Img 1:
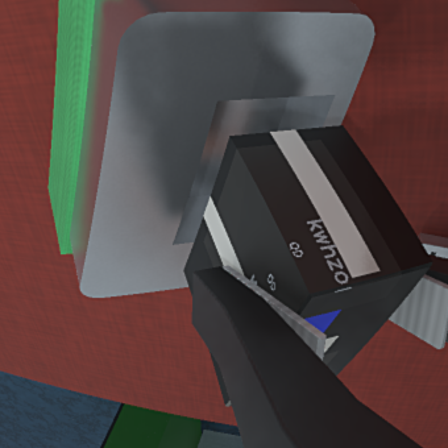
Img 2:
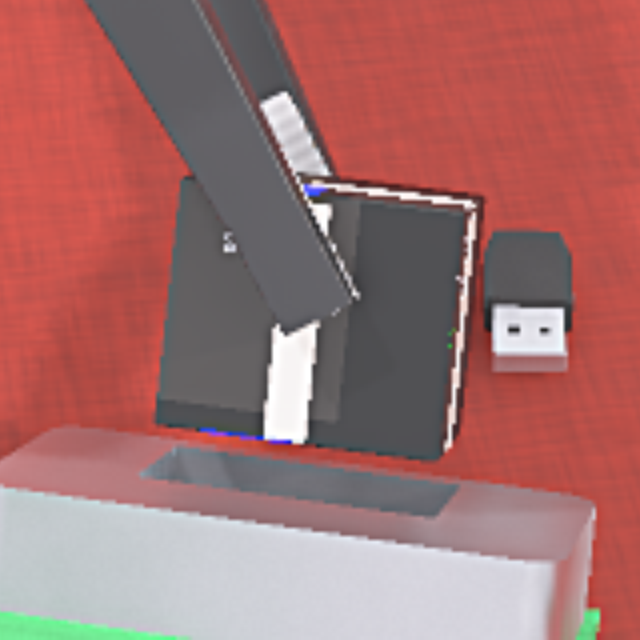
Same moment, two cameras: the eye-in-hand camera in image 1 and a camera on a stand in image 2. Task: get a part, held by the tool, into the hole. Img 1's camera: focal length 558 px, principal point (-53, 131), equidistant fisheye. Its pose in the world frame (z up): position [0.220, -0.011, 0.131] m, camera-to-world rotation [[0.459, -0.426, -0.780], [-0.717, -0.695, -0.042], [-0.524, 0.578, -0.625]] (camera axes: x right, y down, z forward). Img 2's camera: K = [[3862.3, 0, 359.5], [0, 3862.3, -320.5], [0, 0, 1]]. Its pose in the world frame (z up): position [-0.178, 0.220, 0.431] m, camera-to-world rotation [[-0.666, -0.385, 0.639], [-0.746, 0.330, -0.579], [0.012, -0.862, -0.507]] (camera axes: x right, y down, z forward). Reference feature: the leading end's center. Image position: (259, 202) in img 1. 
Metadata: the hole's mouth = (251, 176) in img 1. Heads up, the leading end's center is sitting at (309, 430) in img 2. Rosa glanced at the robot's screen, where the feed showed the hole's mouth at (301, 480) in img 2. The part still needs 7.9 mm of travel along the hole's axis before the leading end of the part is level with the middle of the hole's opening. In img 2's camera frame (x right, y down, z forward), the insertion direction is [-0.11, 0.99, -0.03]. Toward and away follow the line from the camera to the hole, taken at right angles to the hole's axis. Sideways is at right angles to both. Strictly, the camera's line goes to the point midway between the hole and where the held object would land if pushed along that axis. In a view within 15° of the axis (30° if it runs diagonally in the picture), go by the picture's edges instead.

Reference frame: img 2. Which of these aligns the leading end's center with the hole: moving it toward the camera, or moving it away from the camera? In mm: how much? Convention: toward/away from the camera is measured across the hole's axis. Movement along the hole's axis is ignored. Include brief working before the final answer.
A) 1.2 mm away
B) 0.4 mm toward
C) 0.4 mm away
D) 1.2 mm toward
Img 2: leading end at (309, 430), hole at (301, 480)
Img 1: leading end at (259, 202), hole at (251, 176)
Let g be the gap along the axis, d the offset away from img 2's camera, and s the offset to the right in img 2
s ≈ 0.3 mm
In img 2 it looks 7.6 mm out along the axis: 0.98 g + 0.17 d = 7.6
In img 1 it looks -1.2 mm across the axis (right is positive): 0.88 d - 0.47 s = -1.2
Solving: g = 8.0 mm, d = -1.2 mm
So: A

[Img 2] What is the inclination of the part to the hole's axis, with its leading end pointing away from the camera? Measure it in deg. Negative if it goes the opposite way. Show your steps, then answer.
If it were straight, the part would be seen about 81° from end-on
It's seen about 81° from end-on
Its rear end leans 81 - 81 = 0°
So: 0
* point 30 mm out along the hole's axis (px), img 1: (302, 280)
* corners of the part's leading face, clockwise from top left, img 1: (230, 135), (339, 125), (279, 252), (185, 267)
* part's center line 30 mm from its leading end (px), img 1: (311, 314)
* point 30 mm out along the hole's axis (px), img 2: (323, 284)
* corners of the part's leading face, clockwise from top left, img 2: (157, 425), (190, 400), (456, 435), (435, 463)
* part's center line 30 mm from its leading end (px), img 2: (330, 234)
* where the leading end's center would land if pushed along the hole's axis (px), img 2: (303, 482)
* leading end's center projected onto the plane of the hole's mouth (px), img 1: (246, 178)
